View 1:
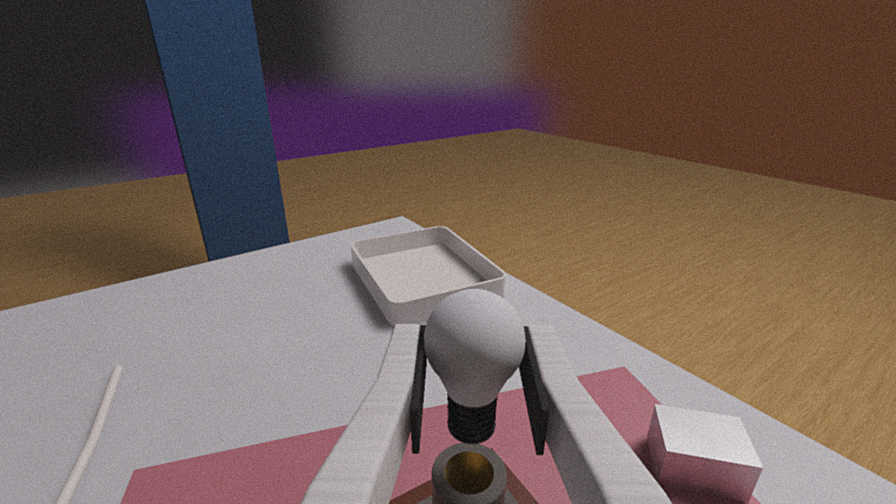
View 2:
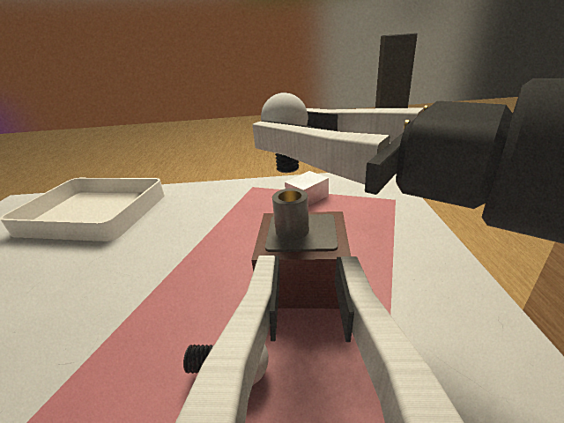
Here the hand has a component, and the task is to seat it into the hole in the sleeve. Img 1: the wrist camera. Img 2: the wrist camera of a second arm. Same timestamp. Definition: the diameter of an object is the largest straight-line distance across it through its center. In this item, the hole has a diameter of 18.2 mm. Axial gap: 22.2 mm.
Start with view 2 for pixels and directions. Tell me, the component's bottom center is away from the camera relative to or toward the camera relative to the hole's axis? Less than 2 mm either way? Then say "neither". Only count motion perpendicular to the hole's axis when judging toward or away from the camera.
neither
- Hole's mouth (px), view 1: (469, 471)
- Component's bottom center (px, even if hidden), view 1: (471, 426)
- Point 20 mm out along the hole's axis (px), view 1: (470, 431)
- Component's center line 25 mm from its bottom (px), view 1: (473, 368)
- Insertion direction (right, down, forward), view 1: [0.00, 0.91, 0.42]
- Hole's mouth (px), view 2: (289, 195)
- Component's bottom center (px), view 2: (287, 168)
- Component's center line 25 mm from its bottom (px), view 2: (285, 134)
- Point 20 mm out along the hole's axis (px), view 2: (288, 171)
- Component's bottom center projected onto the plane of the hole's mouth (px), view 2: (289, 195)
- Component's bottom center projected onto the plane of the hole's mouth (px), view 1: (469, 471)
